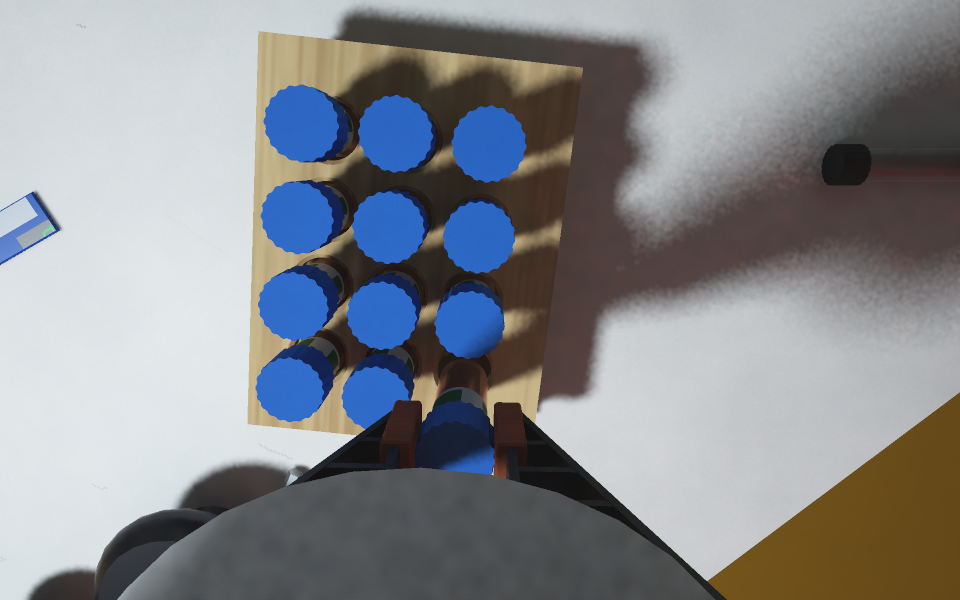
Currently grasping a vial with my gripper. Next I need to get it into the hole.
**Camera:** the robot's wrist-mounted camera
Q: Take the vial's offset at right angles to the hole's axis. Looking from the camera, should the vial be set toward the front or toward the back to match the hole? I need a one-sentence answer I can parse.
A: It should be set toward the front.
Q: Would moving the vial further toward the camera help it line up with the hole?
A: Yes
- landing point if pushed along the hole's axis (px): (464, 375)
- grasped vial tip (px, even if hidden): (463, 380)
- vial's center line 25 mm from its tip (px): (459, 412)
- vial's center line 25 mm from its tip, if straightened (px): (460, 412)
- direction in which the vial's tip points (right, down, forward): [0.01, -0.21, 0.98]
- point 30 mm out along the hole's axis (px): (460, 409)
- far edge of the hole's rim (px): (461, 397)
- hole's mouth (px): (464, 372)
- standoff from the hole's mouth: 5.2 mm
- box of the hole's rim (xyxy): [437, 346, 491, 397]
